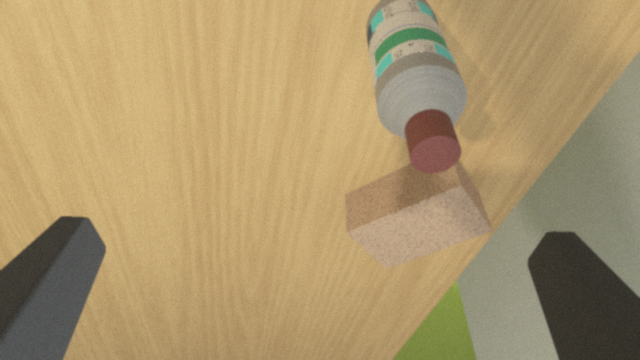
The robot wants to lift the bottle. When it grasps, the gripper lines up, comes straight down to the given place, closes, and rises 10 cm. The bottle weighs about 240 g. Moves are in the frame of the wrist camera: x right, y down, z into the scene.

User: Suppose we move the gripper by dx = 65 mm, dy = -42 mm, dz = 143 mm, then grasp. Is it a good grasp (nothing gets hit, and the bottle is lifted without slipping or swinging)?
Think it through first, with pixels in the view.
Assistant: Open fingertips: [336, 131] and [517, 137]
Their height above the table: 139 mm
Way in: clear.
The fingers overlap it by 24 mm from their tips.
Width at the pads: 27 mm
Once gripped, the pads press on it head-on.
Weight: about 240 g
Center of mass: [411, 68], 4 mm horizontally from the middle of where it's gripped
The pads can hold that.
Answer: Yes

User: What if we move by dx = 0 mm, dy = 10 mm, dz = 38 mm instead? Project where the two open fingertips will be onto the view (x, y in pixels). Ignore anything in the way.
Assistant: [158, 248] and [477, 257]

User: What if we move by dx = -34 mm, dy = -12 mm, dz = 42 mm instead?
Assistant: [65, 181] and [376, 191]

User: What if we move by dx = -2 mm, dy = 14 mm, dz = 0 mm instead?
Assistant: [88, 289] and [527, 302]

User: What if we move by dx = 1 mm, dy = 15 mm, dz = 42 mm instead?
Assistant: [165, 260] and [474, 269]

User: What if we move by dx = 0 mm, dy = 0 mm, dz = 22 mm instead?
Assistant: [138, 223] and [497, 234]

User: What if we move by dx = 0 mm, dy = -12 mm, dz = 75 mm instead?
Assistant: [192, 182] and [444, 189]

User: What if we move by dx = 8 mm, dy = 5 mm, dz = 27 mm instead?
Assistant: [170, 238] and [517, 248]

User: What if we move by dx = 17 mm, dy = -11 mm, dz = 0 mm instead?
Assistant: [165, 189] and [603, 203]
